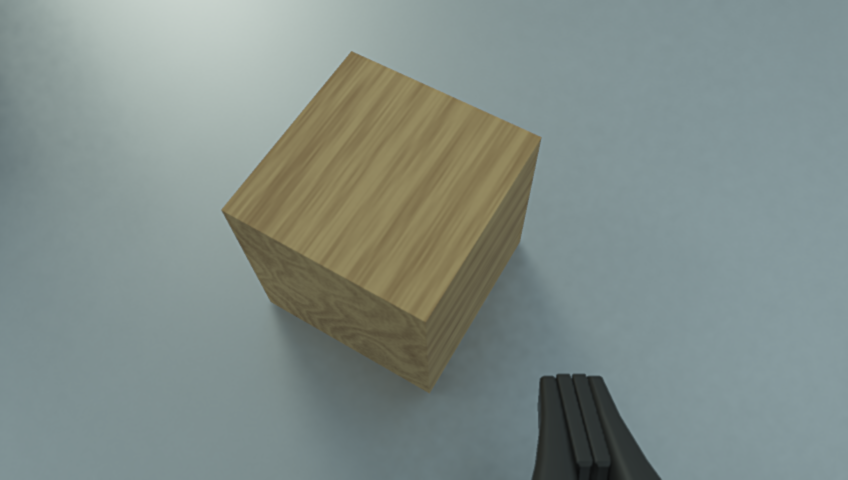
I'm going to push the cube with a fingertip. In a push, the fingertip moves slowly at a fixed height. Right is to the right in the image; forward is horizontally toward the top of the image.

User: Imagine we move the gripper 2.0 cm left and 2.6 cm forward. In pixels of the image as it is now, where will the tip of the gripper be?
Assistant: (443, 244)

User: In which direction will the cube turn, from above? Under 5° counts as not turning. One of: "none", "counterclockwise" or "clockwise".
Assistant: none

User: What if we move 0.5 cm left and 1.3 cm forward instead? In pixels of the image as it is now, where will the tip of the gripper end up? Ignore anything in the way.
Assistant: (534, 313)

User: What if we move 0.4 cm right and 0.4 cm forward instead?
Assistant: (588, 368)

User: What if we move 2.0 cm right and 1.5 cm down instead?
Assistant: (670, 411)

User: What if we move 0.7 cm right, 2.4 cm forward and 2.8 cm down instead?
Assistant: (571, 313)
